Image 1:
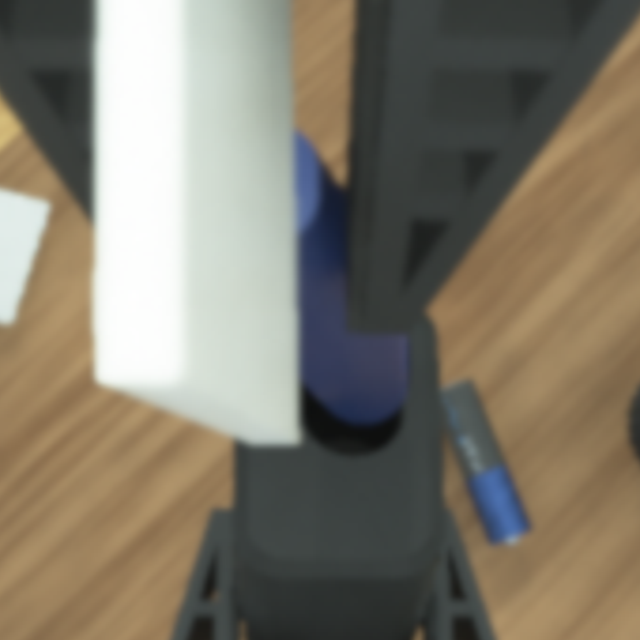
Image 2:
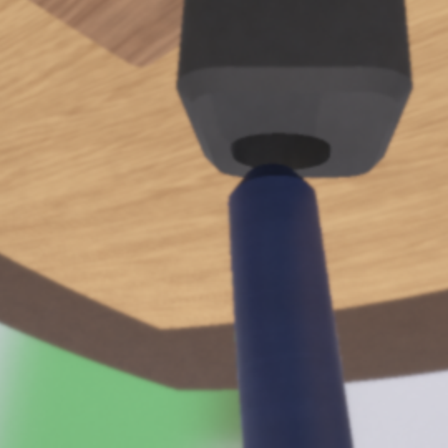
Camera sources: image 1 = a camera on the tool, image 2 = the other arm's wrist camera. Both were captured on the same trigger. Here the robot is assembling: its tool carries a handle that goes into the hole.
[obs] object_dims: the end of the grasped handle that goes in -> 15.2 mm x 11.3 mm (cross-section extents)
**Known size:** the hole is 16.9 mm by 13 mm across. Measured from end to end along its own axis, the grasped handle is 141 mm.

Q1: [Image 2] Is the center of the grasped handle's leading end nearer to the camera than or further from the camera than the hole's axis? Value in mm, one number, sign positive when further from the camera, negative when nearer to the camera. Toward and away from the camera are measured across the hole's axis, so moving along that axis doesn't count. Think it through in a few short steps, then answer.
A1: Image 2: leading end at (270, 183), hole at (280, 153)
Image 1: leading end at (364, 364), hole at (352, 393)
Let g be the gap along the axis, d the offset away from image 2's camera, and s the offset to the right in image 2
s ≈ -1.3 mm
In image 2 it looks 4.0 mm out along the axis: 0.96 g + 0.29 d = 4.0
In image 1 it looks 3.7 mm out along the axis: 0.41 g + 0.91 d - 0.06 s = 3.7
Solving: g = 3.4 mm, d = 2.4 mm
=> 2.4

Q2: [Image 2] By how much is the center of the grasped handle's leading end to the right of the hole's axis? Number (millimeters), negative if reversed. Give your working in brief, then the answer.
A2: Leading end at (270, 183), hole at (280, 153)
Gap along the axis ≈ 3.5 mm
Pushed straight in, it lands at (270, 158)
Its miss has a component of 10.0 px to the left
Scale that way ≈ 7.56 px/mm
Offset = 10.0 / 7.56 = 1.3 mm
=> -1.3

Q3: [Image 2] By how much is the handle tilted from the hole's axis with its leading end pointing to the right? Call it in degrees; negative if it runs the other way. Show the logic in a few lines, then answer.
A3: Leading end at (270, 183)
30 mm back along its center line: (292, 401)
If it were straight, that would be at (268, 410)
The difference has a component of 23.6 px to the right
At about 8.72 px/mm, that's 23.6 / 8.72 = 2.7 mm
Its back end leans asin(2.7 / 30) = 5° that way, so its leading end points to the left
=> -5

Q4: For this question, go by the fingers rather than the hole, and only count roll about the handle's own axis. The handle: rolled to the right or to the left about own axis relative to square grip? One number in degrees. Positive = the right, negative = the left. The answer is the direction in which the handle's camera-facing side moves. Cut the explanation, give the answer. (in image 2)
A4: -1

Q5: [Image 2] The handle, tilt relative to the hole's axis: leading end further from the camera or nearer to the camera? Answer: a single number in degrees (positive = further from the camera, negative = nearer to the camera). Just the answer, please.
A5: 20

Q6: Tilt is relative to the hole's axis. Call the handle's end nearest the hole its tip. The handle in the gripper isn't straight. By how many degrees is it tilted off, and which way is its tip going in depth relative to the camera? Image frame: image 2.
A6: 20°, tip away from the camera
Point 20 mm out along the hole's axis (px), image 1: (359, 319)
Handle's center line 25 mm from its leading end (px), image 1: (352, 340)
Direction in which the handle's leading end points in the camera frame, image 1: [0.10, 0.07, 0.99]
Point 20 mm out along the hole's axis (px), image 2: (279, 305)
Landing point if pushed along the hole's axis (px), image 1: (363, 376)
